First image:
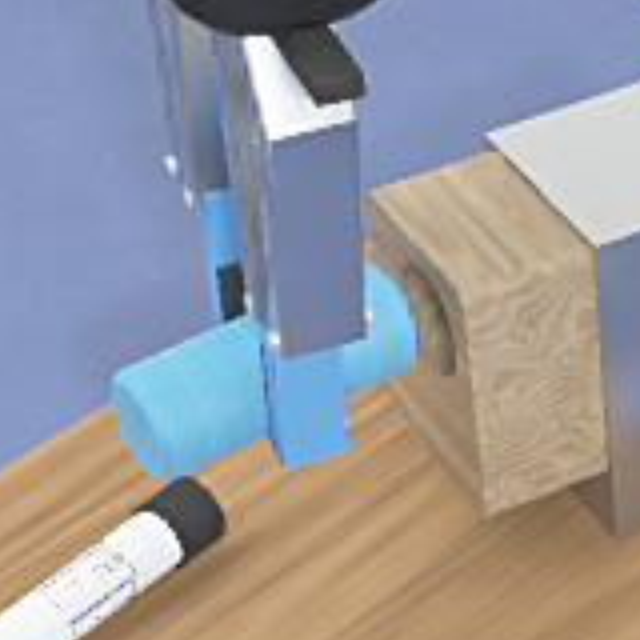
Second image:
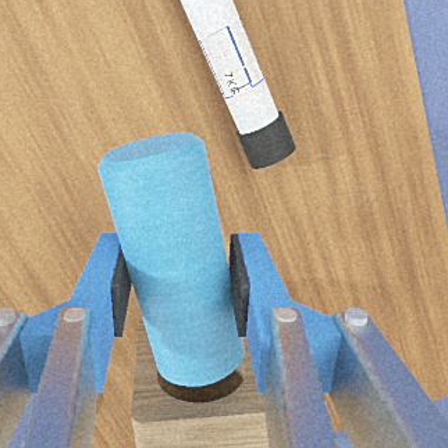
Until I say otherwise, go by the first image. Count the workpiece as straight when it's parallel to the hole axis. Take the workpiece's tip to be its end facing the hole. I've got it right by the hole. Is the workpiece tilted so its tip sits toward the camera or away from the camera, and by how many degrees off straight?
Tip away from the camera, 6°
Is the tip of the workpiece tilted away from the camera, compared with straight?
Yes
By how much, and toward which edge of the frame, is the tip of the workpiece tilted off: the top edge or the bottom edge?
5° toward the top edge
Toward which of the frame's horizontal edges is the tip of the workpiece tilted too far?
Toward the top edge
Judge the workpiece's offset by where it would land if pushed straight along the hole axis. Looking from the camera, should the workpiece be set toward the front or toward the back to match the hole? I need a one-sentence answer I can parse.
It should be set toward the back.
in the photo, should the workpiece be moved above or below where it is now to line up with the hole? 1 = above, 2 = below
2
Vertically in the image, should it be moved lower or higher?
Lower
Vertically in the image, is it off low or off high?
High
